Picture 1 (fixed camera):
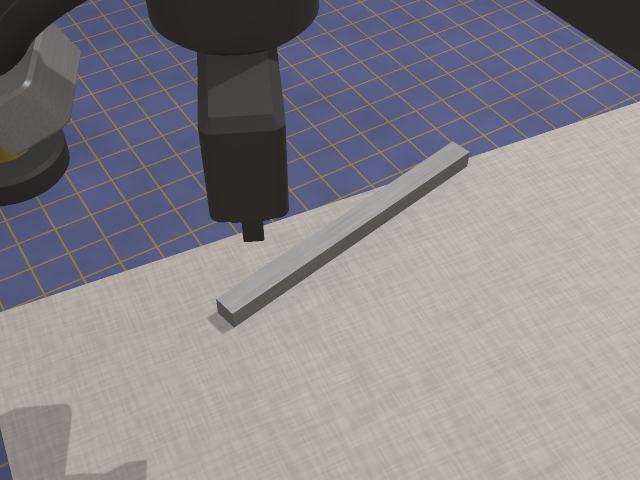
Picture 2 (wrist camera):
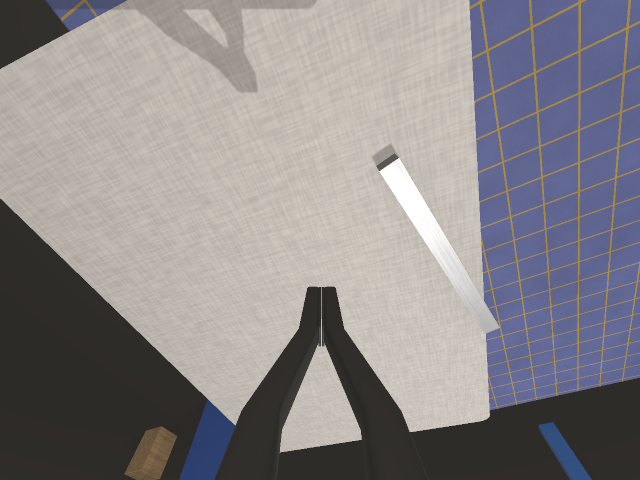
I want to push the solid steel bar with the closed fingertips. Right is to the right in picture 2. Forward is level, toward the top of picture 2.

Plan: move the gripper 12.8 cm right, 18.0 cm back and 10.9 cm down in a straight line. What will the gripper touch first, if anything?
Nothing
